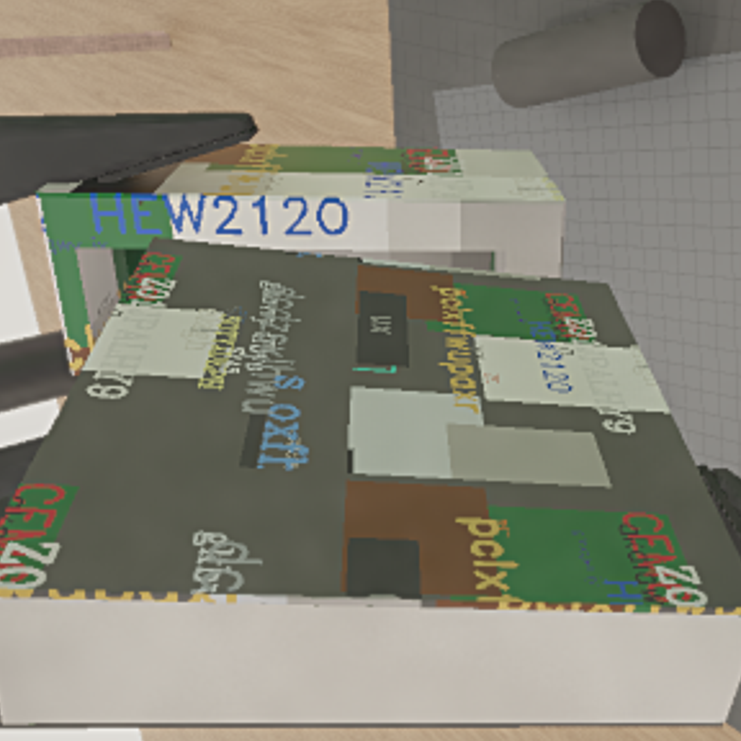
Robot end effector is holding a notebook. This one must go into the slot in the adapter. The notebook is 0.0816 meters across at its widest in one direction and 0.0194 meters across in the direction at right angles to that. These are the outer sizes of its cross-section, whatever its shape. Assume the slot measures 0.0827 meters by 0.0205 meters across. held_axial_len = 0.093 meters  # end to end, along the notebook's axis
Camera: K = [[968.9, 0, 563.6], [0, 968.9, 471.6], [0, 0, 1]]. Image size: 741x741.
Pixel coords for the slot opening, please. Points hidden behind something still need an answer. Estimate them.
[302, 299]
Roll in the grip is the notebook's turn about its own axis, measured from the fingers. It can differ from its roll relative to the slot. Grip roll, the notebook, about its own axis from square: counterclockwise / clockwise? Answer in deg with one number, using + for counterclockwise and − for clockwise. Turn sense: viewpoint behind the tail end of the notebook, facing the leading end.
-6
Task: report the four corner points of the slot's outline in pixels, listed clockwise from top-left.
[75, 248], [506, 251], [504, 345], [94, 349]
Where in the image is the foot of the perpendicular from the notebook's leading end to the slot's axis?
[295, 330]
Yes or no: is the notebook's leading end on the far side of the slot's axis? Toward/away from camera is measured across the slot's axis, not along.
No
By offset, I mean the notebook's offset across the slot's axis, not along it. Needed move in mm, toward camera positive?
-7 mm
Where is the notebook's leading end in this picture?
[388, 309]
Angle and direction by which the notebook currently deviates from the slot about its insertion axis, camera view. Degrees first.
6° clockwise
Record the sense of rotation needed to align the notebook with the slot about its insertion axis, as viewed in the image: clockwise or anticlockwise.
anticlockwise
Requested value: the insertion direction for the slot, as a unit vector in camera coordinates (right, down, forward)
[-0.16, -0.47, 0.87]
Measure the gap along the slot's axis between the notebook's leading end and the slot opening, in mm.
18 mm
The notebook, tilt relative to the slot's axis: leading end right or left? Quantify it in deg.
Left, 1°
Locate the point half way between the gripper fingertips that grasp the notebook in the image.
[392, 506]
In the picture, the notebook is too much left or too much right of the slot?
Too much right
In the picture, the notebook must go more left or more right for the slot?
More left
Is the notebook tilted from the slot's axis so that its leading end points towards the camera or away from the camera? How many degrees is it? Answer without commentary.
Towards, 6°
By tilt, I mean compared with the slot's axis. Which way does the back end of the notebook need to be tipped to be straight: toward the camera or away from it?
The back end needs to be tipped toward the camera.
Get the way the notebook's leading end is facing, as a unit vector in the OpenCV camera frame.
[-0.15, -0.55, 0.82]
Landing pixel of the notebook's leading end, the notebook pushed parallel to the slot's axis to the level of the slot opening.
[388, 280]
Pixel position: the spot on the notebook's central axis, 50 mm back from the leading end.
[390, 452]
